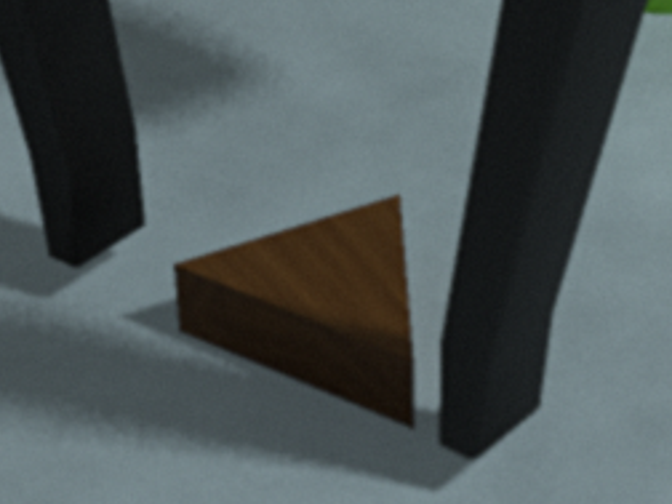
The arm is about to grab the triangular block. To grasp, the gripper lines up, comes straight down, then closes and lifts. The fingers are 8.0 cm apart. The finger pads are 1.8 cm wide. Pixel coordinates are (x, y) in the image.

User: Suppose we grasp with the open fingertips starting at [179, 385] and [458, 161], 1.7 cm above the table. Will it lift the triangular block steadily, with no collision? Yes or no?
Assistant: No
